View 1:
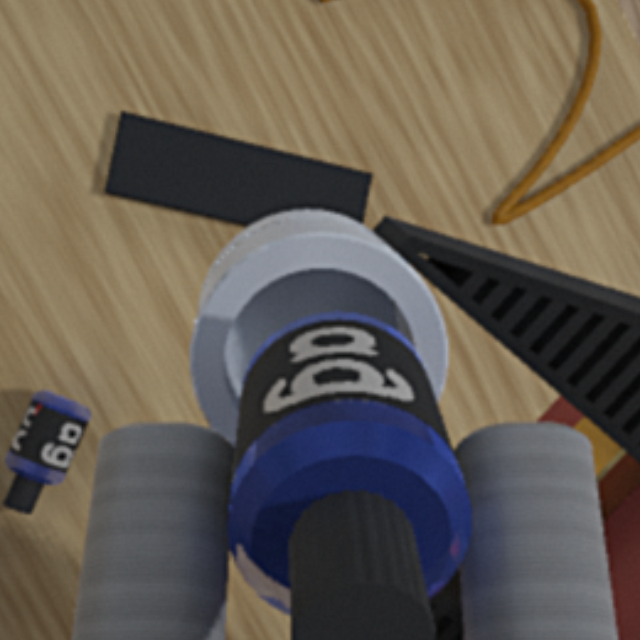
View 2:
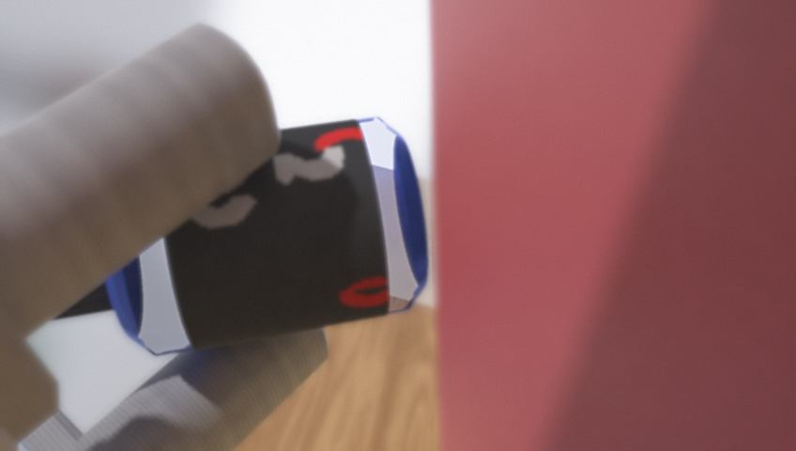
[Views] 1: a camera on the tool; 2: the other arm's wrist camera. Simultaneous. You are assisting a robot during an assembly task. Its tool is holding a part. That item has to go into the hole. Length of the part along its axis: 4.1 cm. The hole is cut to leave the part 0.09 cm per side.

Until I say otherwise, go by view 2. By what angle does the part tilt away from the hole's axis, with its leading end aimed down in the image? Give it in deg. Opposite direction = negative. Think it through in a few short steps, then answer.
Leading end at [409, 211]
20 mm back along its center line: [213, 242]
If it were straight, that would be at [212, 215]
The difference has a component of 26.2 px down in the image
At about 10.03 px/mm, that's 26.2 / 10.03 = 2.6 mm
Its rear end leans asin(2.6 / 20) = 7° that way, so its leading end points up in the image
Answer: -7
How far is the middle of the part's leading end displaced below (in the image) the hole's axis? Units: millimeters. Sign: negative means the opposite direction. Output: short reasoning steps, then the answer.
Leading end at [409, 211], hole at [462, 204]
Gap along the axis ≈ 5.9 mm
Pushed straight in, it lands at [466, 209]
Its miss has a component of 5.0 px down in the image
Scale that way ≈ 9.52 px/mm
Offset = 5.0 / 9.52 = 0.5 mm
Answer: 0.5
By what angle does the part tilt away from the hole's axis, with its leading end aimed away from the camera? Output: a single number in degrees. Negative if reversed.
3
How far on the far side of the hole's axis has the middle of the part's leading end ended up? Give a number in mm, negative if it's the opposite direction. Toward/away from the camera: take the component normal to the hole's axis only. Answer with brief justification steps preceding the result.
View 2: leading end at [409, 211], hole at [462, 204]
View 1: leading end at [335, 393], hole at [320, 363]
Let g be the gap along the axis, d the offset away from view 2's camera, and s the offset downward in view 2
s ≈ 0.5 mm
In view 2 it looks 5.4 mm out along the axis: 0.98 g + 0.18 d = 5.4
In view 1 it looks 3.5 mm out along the axis: 0.28 g - 0.83 d + 0.49 s = 3.5
Solving: g = 5.9 mm, d = -1.9 mm
Answer: -1.9
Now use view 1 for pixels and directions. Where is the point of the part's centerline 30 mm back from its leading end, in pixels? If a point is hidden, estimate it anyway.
[353, 552]
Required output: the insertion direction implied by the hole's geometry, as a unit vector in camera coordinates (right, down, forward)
[-0.11, -0.30, 0.95]
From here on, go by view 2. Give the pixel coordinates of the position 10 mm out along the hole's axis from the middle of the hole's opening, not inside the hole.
[368, 207]
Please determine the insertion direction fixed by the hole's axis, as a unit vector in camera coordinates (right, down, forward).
[1.00, -0.03, 0.10]
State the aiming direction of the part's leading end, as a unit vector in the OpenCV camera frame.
[0.98, -0.16, 0.15]
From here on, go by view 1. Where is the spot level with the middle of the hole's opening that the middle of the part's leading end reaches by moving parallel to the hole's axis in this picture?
[330, 377]
